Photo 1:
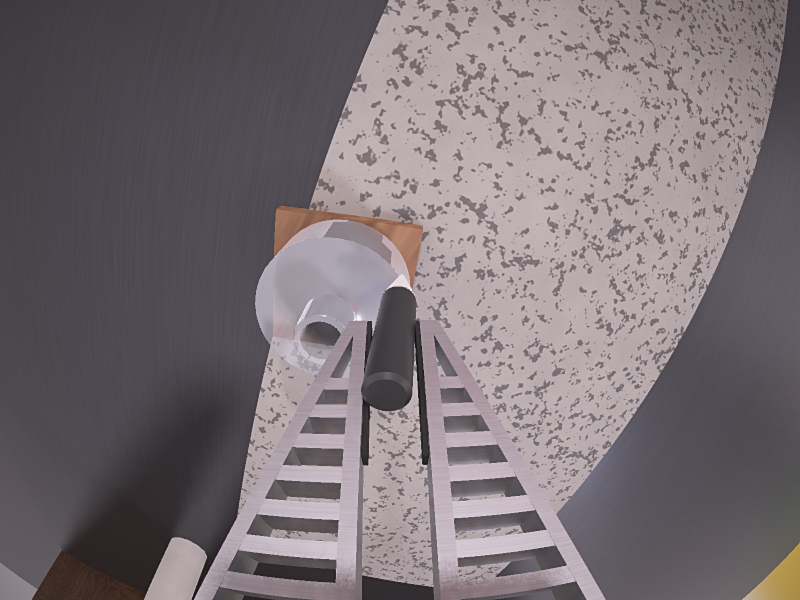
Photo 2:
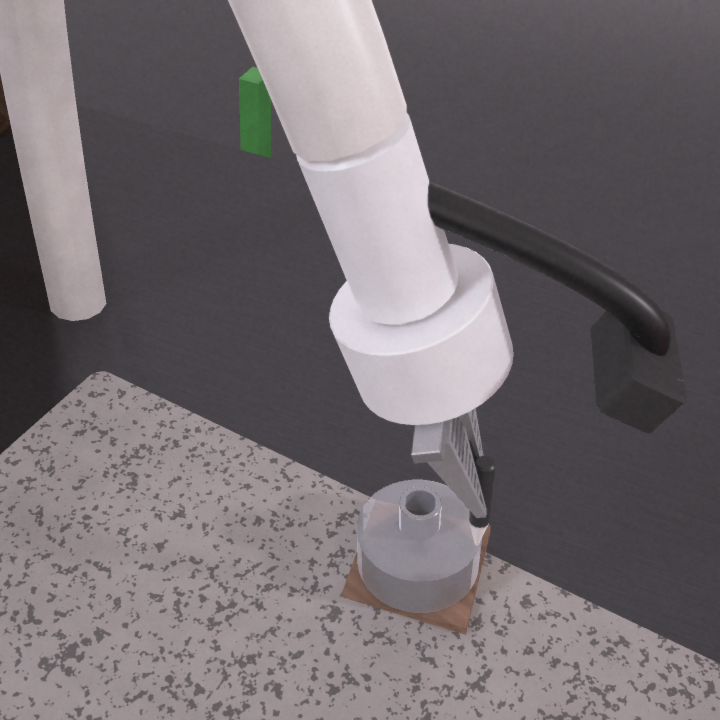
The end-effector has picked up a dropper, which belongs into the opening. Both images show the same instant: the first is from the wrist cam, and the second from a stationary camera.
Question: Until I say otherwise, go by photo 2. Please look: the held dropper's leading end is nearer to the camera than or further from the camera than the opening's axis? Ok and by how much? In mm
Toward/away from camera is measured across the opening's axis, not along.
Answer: 31.5 mm nearer

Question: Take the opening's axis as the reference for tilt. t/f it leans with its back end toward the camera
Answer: false
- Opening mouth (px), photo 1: [321, 341]
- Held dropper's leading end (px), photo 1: [401, 277]
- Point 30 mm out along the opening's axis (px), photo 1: [305, 389]
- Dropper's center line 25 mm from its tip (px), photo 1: [397, 313]
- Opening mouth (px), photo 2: [420, 502]
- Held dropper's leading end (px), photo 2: [476, 543]
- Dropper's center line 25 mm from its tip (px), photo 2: [480, 511]
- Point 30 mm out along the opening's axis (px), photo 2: [421, 465]
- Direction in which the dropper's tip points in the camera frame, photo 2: [0.02, 0.77, 0.64]
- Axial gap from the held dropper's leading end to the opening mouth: 10.6 mm
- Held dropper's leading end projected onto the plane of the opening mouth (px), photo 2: [475, 556]
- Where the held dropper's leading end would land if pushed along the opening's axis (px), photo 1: [402, 265]

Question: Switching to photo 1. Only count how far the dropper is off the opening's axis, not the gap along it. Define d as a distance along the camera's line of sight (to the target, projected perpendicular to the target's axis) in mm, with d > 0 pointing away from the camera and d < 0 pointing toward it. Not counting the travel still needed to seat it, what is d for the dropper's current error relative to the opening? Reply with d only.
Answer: -37.7
